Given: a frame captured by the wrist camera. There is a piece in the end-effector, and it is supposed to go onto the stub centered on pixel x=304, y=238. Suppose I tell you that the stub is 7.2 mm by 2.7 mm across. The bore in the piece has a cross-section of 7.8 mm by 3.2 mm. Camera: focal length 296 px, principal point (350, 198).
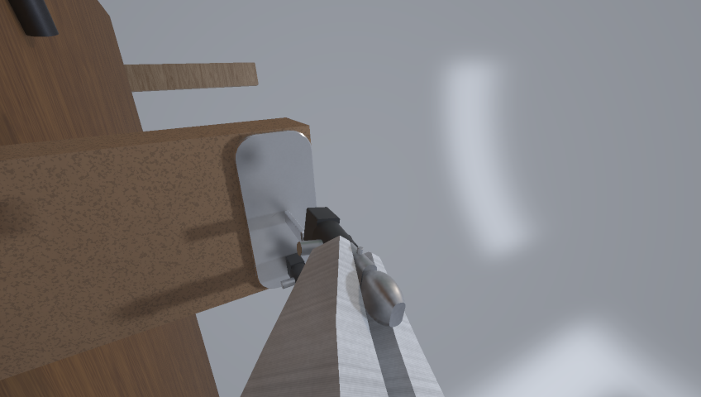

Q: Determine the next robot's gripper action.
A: Twist the piece 11° anticlockwise, as seen from its back end. Move the piece 5 mm to the right and 21 mm toward the bottom of the picture. Then slide it straight on.
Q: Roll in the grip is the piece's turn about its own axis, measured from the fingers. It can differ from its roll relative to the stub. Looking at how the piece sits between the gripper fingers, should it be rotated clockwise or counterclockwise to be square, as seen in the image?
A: Clockwise
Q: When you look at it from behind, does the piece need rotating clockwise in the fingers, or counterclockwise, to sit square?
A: clockwise
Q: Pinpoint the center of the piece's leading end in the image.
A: (315, 223)
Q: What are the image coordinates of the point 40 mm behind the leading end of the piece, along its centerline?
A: (376, 291)
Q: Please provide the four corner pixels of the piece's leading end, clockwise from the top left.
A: (306, 207), (327, 206), (323, 238), (302, 240)
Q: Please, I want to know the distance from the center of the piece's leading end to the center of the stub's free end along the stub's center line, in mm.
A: 29 mm
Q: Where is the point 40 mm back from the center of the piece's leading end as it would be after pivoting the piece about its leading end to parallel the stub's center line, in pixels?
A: (378, 290)
